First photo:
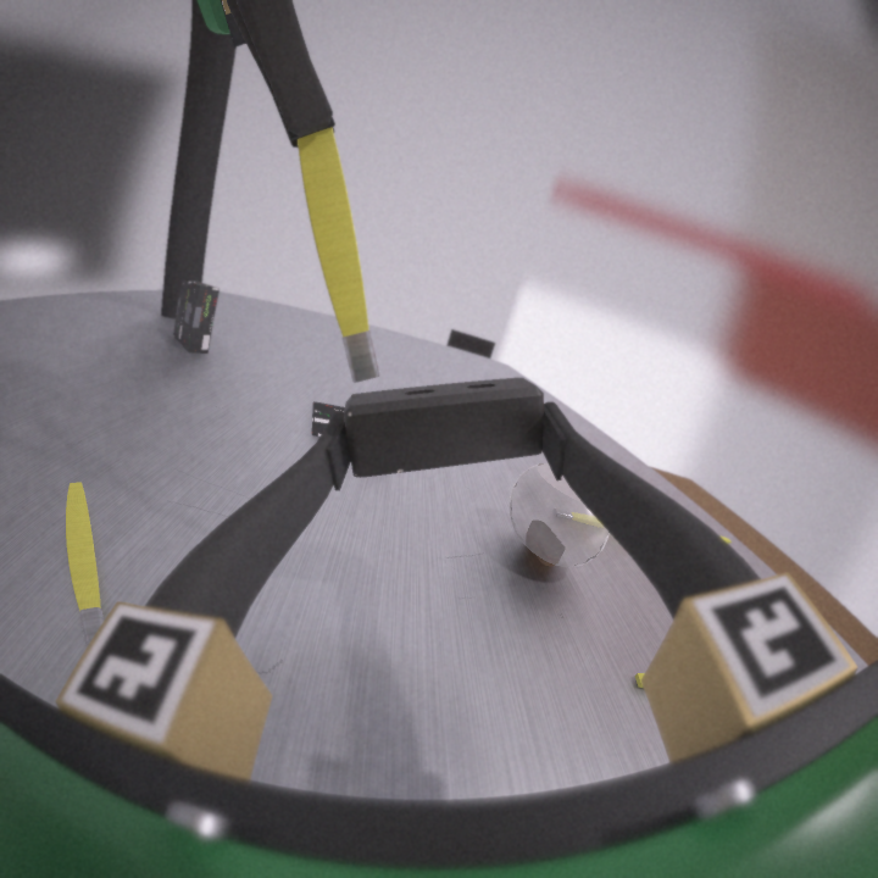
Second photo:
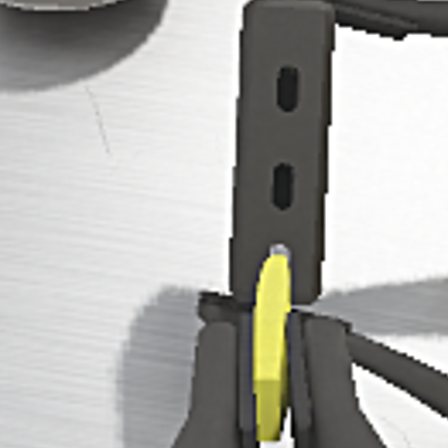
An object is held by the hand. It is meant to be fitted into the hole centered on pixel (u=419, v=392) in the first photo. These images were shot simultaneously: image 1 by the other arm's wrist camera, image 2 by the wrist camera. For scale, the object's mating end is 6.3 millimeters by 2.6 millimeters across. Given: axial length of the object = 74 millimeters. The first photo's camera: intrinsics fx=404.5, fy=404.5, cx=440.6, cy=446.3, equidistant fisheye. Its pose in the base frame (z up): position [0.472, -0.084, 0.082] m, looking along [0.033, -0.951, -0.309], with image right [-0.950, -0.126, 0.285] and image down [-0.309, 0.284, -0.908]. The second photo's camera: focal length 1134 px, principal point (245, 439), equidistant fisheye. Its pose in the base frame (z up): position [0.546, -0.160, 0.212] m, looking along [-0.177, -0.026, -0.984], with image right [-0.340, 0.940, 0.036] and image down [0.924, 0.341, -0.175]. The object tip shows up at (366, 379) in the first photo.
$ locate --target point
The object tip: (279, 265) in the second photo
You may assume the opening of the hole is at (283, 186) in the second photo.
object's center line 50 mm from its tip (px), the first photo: (320, 163)
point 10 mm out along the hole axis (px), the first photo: (416, 347)
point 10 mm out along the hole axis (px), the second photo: (287, 182)
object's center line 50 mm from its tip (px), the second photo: (273, 343)
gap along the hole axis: 4.2 mm
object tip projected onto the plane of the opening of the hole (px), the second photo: (278, 265)
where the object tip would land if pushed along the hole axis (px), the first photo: (368, 397)
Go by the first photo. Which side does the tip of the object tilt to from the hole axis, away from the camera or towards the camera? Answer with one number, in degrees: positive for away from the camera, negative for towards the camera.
-3.1
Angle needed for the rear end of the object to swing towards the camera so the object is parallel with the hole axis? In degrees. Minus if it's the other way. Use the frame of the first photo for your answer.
3.1
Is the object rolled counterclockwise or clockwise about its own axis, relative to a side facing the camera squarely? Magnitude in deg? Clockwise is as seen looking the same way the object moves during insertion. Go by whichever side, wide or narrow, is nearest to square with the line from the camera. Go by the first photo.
counterclockwise, 3.0°
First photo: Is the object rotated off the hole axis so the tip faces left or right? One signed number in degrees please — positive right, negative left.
7.4
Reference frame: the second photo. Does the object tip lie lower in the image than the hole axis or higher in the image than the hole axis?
lower
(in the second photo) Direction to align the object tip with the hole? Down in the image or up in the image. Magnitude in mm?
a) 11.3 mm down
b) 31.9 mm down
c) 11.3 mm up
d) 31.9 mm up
c
